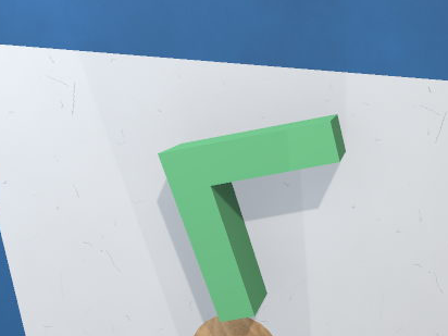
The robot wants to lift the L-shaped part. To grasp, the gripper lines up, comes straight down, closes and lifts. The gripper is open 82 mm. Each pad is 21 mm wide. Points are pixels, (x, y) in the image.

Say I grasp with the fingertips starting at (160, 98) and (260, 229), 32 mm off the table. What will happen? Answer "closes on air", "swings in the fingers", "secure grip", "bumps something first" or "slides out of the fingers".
closes on air
